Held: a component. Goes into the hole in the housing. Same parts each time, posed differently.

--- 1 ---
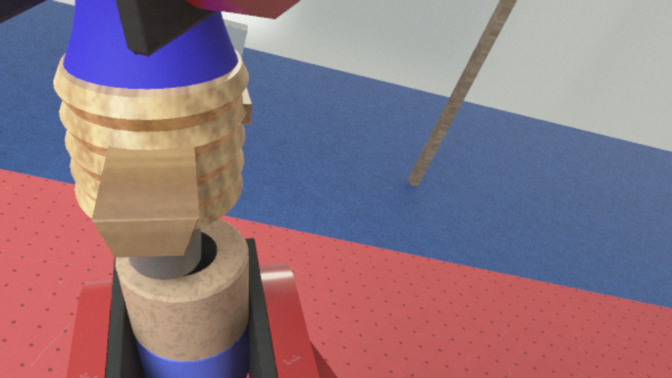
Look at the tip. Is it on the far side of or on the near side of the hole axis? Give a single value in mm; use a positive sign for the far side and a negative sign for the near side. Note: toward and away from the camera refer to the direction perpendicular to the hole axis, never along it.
-2

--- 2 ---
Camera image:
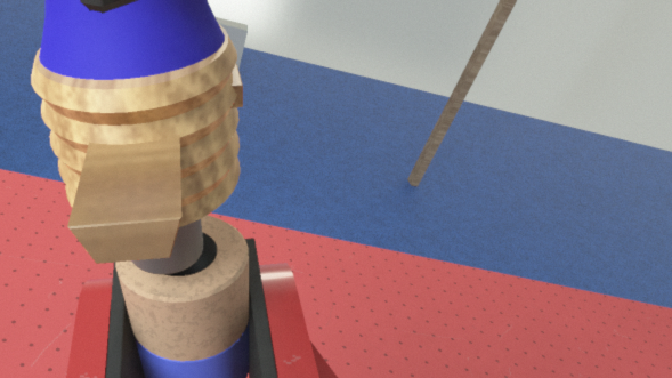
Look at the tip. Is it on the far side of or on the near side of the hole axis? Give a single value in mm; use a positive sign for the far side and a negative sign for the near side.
-3

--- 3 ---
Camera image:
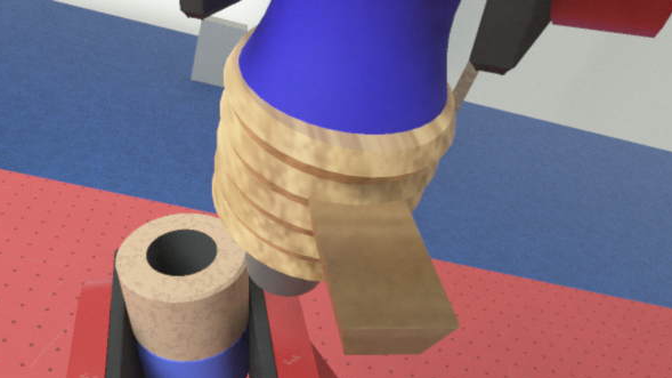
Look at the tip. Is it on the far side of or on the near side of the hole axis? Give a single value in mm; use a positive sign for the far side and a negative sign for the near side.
-6

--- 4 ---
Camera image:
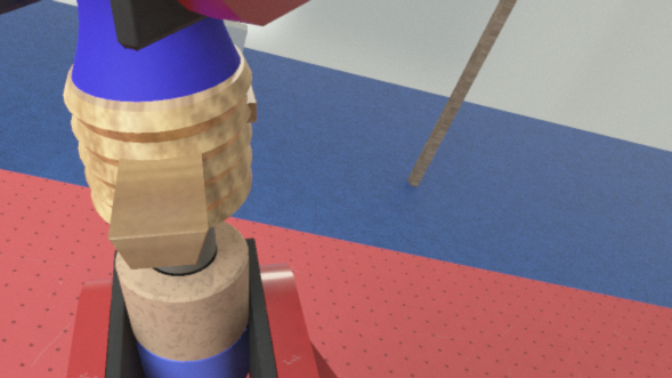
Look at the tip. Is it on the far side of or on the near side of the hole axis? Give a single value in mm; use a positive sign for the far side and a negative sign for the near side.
0

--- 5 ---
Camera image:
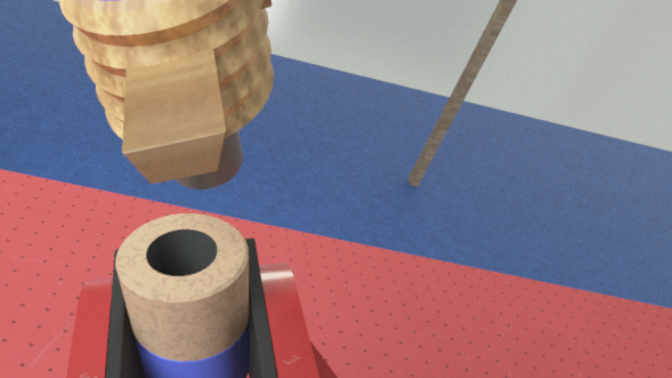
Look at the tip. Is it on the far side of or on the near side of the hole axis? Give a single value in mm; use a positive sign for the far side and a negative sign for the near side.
5

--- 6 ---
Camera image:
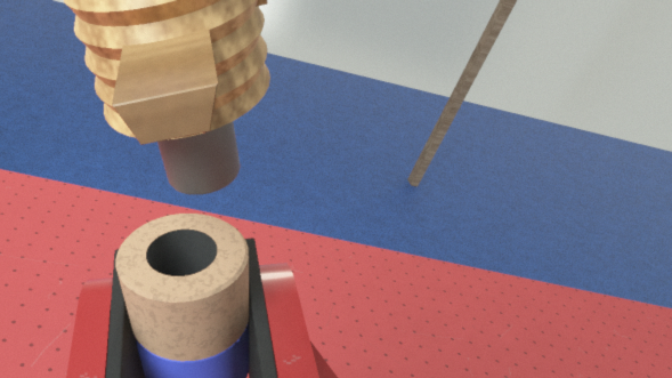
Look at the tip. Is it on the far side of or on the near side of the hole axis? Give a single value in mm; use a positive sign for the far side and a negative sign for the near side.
4

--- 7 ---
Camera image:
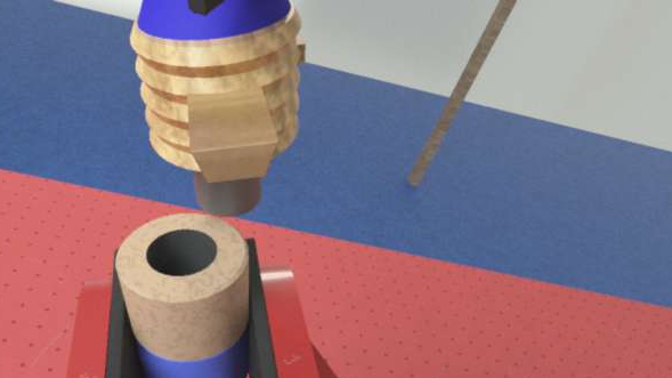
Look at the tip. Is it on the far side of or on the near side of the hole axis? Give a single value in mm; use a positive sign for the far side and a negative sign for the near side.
8

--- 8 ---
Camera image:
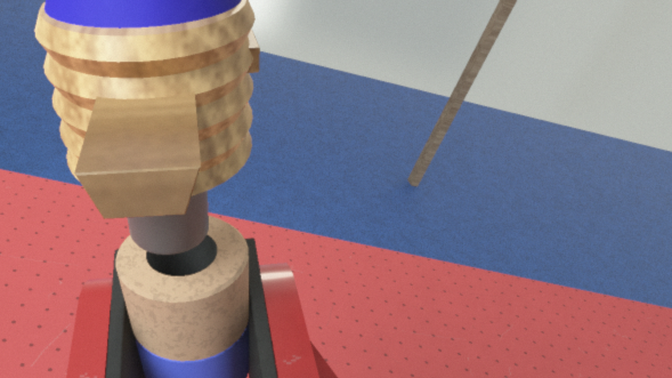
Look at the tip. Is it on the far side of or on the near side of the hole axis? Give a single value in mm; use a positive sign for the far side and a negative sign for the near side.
-4
